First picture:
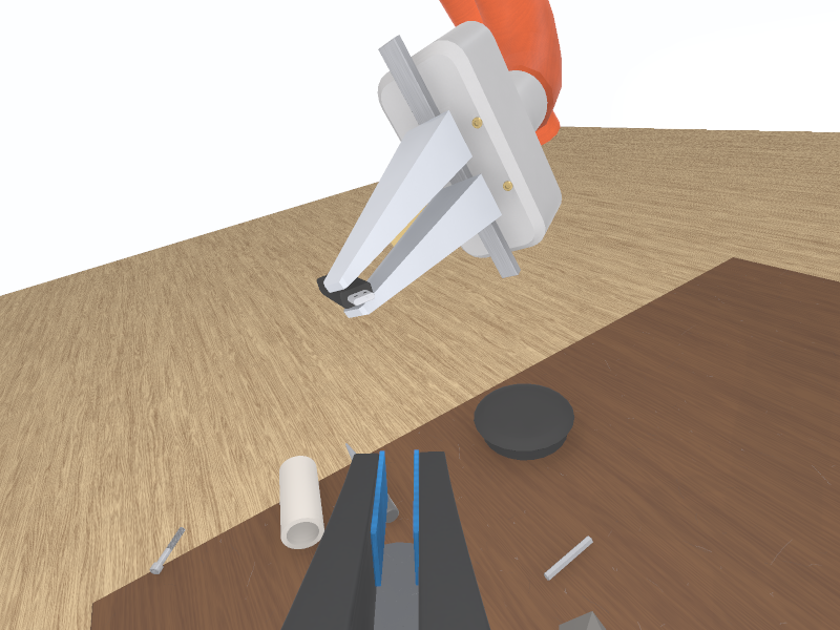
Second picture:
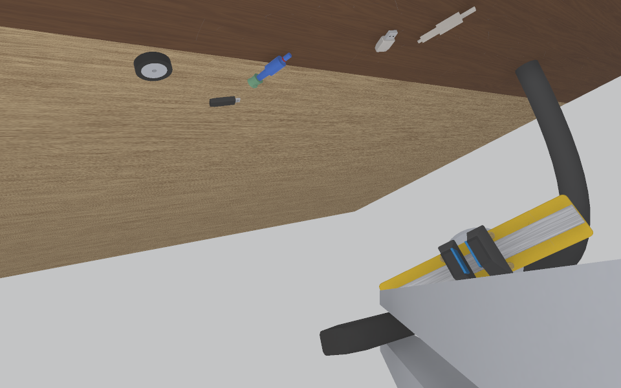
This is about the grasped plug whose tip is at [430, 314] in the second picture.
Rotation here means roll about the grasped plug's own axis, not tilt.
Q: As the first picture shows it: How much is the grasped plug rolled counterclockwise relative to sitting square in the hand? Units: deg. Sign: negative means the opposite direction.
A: -17.5

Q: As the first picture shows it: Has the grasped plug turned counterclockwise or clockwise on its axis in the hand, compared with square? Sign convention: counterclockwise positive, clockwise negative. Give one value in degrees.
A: -17.5

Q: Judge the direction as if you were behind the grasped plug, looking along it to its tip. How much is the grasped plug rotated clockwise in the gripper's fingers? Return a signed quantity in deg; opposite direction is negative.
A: -17.5
